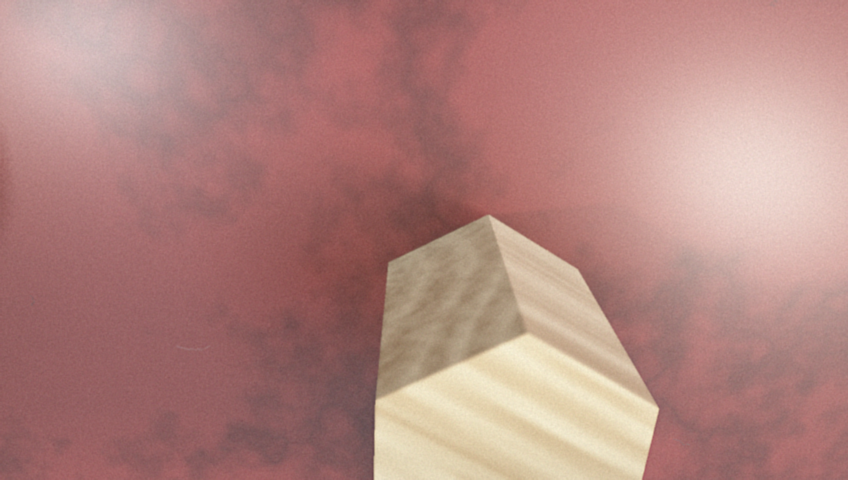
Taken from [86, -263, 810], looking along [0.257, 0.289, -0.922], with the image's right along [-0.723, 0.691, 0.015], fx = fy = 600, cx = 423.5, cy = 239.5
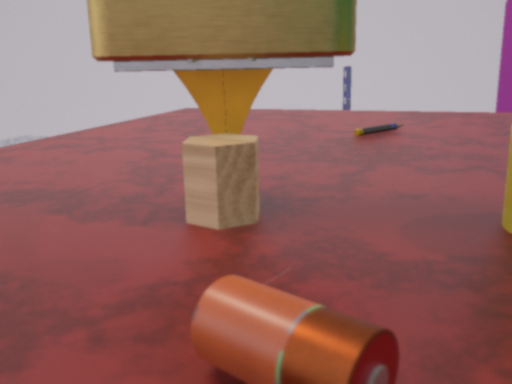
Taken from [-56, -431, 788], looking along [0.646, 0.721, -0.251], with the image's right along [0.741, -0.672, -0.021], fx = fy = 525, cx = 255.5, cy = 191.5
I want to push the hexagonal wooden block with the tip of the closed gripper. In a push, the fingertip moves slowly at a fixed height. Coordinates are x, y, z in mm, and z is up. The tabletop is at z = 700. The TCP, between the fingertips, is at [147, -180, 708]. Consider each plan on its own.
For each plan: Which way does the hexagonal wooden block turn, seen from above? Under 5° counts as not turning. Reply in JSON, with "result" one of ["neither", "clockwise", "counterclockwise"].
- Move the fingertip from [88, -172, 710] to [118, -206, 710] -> {"result": "neither"}
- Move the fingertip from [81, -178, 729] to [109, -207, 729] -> {"result": "counterclockwise"}
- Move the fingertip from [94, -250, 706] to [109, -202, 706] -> {"result": "clockwise"}
